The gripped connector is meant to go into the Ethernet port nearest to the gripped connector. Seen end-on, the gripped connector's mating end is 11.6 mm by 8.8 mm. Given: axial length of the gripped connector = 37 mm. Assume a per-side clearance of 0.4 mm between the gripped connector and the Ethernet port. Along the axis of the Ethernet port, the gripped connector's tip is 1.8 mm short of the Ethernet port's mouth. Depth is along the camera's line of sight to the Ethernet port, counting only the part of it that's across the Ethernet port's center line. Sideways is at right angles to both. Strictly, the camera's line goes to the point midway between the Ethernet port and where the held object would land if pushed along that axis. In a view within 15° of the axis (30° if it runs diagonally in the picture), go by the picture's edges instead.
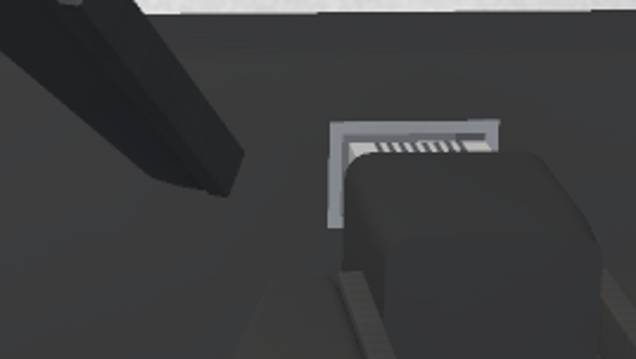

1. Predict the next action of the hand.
It's lined up and straight, so slide it straight in.
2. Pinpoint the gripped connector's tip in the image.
(415, 178)
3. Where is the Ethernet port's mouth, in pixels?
(412, 174)
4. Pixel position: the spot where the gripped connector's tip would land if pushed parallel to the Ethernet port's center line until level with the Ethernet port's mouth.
(412, 173)
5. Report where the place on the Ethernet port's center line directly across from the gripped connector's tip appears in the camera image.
(415, 180)
